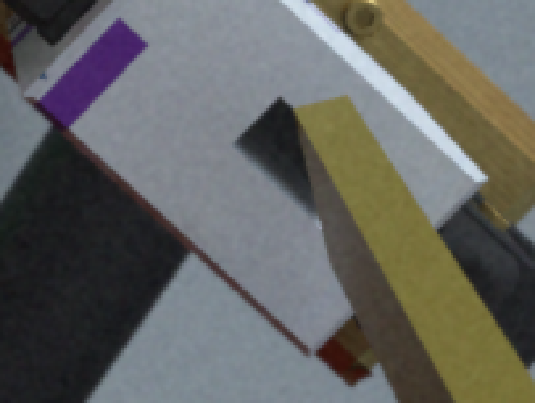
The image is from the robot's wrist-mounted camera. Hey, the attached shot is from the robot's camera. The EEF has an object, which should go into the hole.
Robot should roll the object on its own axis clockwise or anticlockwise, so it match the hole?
anticlockwise
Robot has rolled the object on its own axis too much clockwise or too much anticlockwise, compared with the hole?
clockwise
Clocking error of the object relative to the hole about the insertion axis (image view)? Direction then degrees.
CW 33 deg
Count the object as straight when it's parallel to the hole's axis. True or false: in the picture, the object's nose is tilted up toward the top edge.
True
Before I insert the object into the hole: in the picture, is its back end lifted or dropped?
Dropped
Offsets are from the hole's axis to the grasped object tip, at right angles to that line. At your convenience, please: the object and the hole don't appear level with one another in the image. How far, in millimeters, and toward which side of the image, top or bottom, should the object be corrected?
Toward the bottom, 2.2 mm
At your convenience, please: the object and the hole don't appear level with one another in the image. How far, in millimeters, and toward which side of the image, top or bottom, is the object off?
Toward the top, 2.2 mm
